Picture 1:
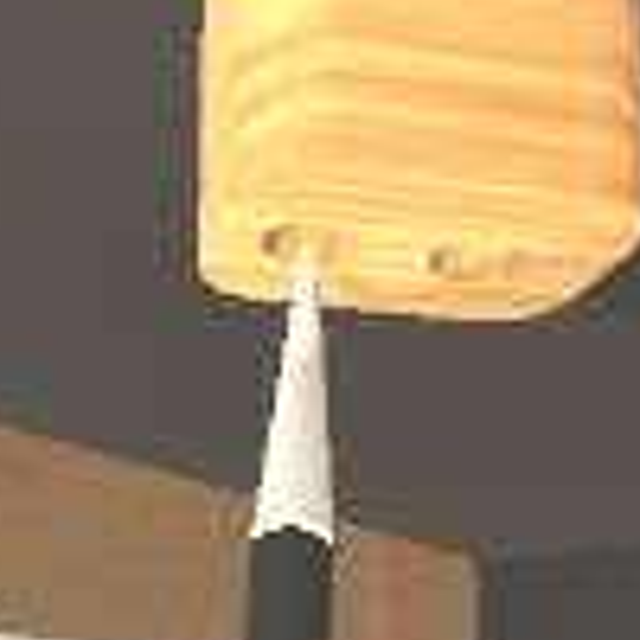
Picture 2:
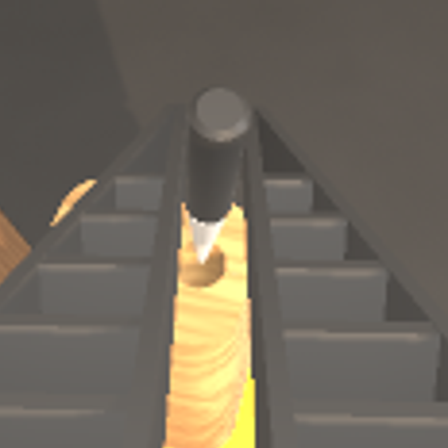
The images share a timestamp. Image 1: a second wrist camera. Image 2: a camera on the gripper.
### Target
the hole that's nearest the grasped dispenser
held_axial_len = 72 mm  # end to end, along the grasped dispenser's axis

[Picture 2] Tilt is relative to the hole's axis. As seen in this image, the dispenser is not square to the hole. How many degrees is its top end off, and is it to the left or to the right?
2 degrees, to the right
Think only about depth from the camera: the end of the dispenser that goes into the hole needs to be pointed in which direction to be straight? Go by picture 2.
Toward the camera
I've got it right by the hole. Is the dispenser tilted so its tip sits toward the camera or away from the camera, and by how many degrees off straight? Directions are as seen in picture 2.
Tip away from the camera, 18°
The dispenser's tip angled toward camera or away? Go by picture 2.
away
